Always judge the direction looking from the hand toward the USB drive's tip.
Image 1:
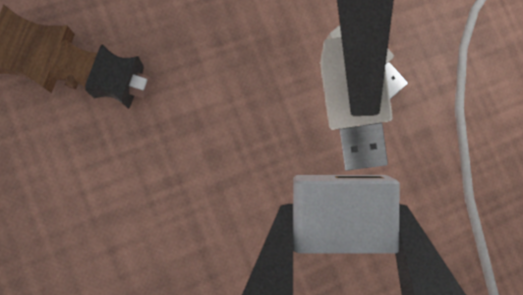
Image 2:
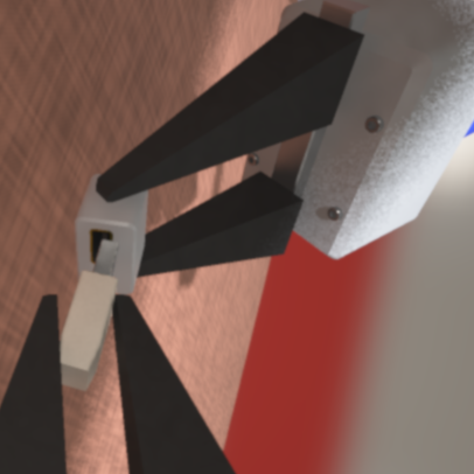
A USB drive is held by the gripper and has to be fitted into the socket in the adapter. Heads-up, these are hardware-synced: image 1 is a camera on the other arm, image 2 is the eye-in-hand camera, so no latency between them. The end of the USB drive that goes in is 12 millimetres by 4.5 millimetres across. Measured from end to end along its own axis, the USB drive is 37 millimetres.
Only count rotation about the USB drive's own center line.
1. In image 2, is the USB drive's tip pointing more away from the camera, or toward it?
away
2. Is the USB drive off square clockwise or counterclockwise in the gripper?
counterclockwise
